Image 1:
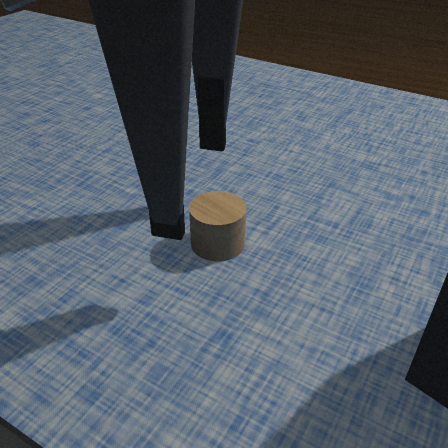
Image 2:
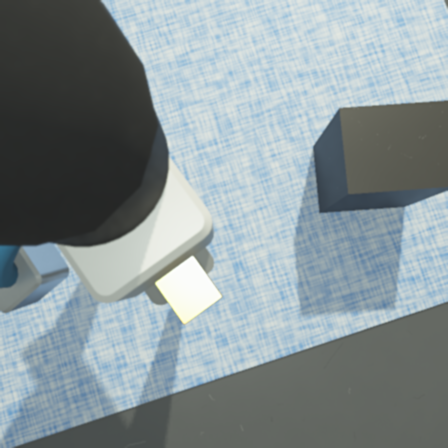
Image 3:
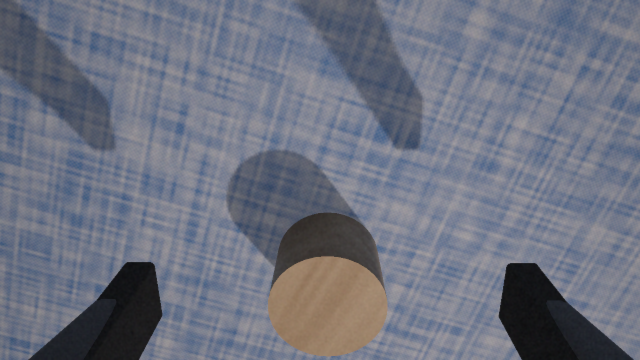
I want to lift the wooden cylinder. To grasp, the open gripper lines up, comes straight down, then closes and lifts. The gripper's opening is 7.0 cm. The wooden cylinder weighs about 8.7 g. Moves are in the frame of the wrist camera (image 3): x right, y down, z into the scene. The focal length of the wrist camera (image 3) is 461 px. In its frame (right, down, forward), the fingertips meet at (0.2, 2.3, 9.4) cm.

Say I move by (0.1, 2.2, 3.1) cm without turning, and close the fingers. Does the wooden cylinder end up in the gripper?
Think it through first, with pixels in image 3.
Open fingertips: (201, 344) and (460, 345)
Their height above the table: 1.3 cm
Way in: clear.
The fingers overlap it by 0.3 cm from their tips.
They only catch its edge, so the first finger pushes it aside.
Answer: No.

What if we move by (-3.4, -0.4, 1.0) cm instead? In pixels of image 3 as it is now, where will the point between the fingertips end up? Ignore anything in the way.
(178, 260)
